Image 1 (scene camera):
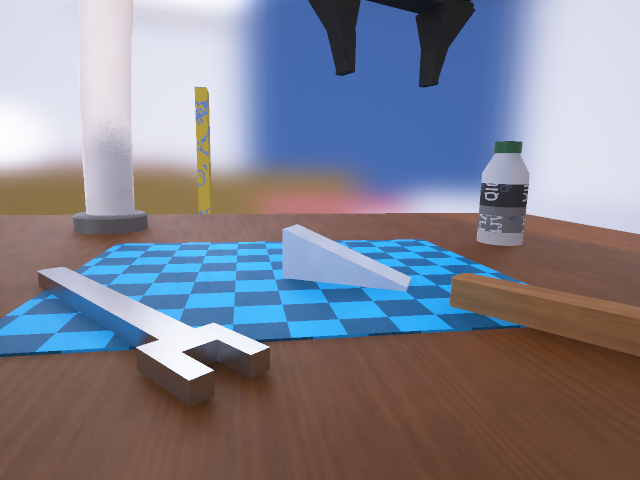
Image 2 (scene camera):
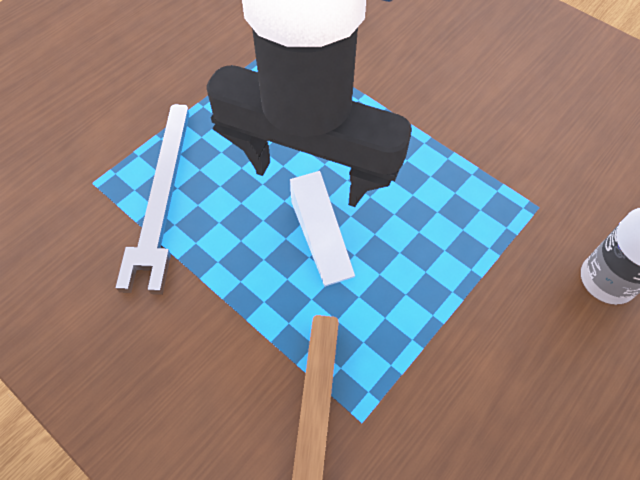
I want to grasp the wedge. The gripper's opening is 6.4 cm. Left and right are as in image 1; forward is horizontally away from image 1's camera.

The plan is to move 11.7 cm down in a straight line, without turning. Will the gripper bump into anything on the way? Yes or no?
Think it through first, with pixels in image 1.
Path of the gripper's tip: (389, 80) to (381, 253)
Height above the table: 14.5 cm to 2.8 cm
Nothing is in the way.
Answer: No
